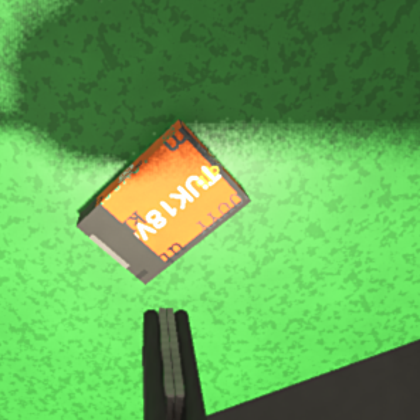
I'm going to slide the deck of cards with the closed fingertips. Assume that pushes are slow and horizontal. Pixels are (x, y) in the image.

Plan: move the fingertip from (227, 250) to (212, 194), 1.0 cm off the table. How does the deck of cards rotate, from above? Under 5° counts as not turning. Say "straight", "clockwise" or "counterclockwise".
counterclockwise
